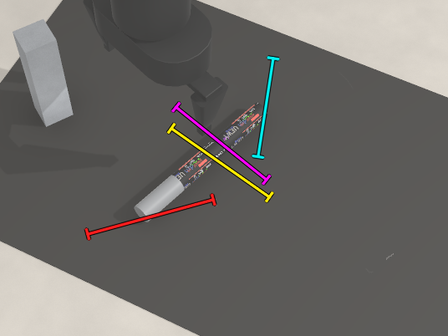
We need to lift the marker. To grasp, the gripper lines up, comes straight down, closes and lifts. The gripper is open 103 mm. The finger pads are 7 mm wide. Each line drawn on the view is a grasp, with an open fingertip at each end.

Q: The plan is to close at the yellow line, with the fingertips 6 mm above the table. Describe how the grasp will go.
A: It's held firmly, and lifts cleanly.
